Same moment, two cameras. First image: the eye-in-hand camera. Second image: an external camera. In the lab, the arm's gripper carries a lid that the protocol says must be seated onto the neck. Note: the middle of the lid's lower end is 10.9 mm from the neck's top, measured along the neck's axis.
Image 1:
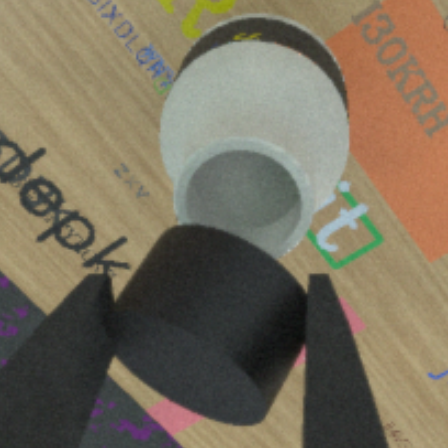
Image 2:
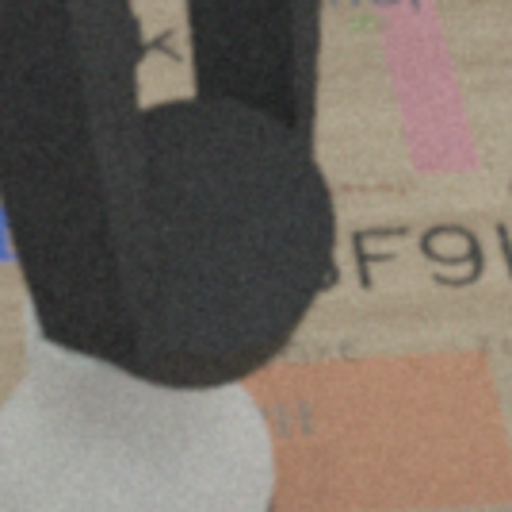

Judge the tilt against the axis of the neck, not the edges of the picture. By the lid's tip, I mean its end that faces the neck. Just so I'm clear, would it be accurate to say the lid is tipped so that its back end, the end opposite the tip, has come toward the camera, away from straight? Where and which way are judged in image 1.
No

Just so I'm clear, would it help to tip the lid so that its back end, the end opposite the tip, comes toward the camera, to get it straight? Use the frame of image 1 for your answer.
Yes

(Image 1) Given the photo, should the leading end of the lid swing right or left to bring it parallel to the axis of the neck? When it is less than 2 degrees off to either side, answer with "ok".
Left

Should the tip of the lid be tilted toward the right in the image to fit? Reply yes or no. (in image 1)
no

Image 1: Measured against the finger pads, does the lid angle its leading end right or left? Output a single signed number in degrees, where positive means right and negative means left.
25

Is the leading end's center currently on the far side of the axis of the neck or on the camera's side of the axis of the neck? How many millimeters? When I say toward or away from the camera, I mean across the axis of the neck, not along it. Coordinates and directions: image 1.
10.1 mm to the far side

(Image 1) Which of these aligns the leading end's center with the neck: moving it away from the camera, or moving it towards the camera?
Towards
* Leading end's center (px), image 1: (236, 285)
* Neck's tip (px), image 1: (243, 204)
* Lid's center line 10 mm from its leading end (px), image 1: (208, 330)
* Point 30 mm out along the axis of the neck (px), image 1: (227, 295)
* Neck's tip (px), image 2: (123, 302)
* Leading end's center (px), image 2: (187, 267)
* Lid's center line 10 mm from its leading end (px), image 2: (196, 244)
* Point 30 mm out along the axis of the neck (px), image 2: (117, 114)
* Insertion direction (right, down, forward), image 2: [-0.03, 0.78, 0.62]
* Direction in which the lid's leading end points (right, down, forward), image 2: [-0.16, 0.31, 0.94]
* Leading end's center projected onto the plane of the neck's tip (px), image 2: (188, 333)
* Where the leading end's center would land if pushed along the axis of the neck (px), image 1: (241, 254)

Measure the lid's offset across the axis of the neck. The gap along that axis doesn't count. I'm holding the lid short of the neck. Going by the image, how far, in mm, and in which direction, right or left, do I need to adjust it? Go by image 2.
8.1 mm, left

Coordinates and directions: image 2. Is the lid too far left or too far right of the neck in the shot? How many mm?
Right, 8.1 mm

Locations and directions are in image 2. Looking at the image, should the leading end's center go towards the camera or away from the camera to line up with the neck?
Away

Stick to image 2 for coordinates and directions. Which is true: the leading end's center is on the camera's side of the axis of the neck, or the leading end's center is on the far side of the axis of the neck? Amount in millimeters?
6.1 mm to the camera's side

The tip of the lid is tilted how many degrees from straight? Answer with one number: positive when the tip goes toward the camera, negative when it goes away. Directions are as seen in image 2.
-34°

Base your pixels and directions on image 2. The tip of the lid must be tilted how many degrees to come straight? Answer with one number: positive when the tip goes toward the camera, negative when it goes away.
+34°
